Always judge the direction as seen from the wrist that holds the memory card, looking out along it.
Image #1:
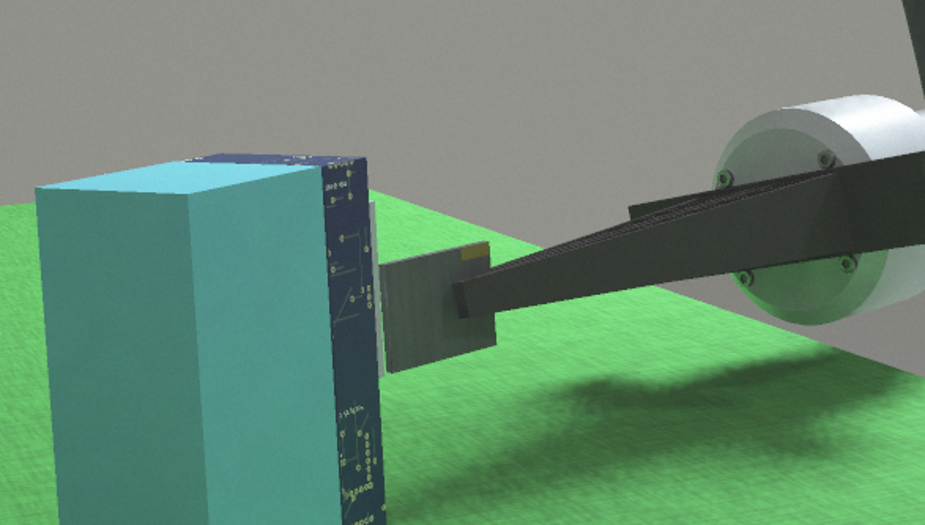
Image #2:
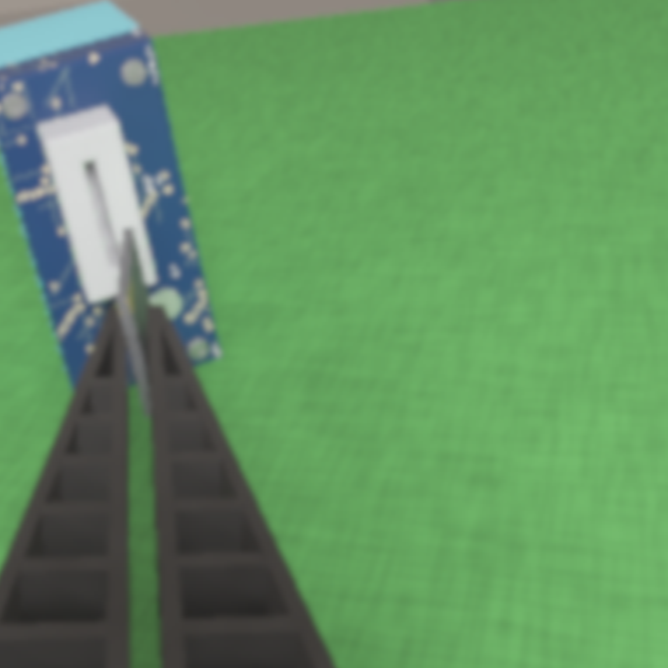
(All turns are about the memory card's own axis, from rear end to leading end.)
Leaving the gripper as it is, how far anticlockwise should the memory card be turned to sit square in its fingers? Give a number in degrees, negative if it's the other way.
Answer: -10.8
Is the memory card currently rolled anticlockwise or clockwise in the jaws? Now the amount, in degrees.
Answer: anticlockwise, 10.8°
